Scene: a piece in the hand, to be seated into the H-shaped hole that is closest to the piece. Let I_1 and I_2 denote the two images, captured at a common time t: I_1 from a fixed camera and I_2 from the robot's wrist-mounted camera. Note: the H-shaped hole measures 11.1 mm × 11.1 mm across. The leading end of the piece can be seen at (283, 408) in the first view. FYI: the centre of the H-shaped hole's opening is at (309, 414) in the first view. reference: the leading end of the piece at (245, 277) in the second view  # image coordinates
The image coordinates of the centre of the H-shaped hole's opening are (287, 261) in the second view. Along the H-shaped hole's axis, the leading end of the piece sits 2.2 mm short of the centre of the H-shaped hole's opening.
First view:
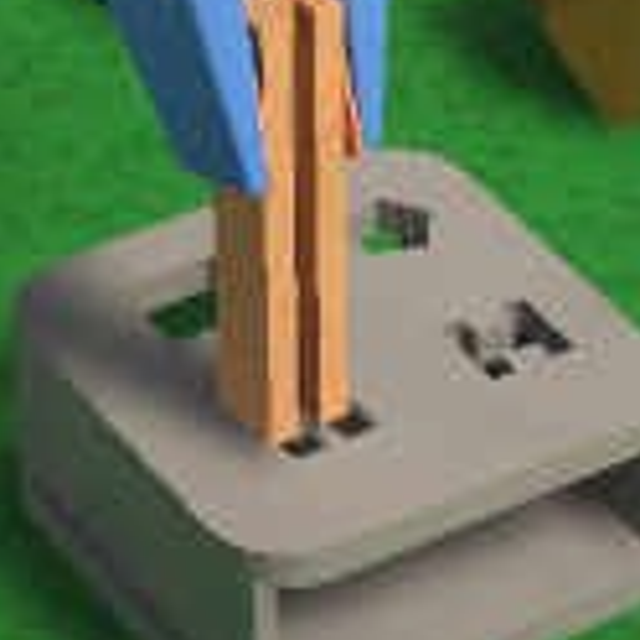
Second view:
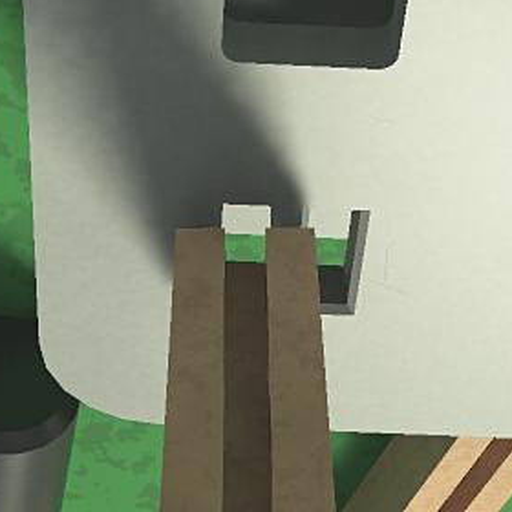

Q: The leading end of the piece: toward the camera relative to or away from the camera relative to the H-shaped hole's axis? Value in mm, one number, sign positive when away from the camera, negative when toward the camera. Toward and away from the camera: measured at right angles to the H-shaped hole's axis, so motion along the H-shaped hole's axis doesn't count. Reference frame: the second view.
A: -0.6
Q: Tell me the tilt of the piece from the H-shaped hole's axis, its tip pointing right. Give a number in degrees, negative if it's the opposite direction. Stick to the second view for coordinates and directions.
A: -1
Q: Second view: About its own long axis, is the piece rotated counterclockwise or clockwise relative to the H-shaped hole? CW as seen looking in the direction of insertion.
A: counterclockwise
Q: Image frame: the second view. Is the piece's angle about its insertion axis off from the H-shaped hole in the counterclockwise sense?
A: Yes.
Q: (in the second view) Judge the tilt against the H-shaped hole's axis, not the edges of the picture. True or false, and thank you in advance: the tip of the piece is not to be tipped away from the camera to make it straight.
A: True
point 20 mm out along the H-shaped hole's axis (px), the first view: (309, 278)
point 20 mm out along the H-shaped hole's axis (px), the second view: (293, 479)
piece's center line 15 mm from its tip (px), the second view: (246, 434)
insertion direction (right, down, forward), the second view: [0.00, -0.55, 0.83]
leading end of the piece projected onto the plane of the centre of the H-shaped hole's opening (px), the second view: (245, 257)
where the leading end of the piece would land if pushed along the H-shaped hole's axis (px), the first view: (283, 423)
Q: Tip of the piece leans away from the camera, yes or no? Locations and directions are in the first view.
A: No
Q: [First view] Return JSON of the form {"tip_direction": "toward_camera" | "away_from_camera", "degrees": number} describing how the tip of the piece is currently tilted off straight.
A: {"tip_direction": "toward_camera", "degrees": 2}
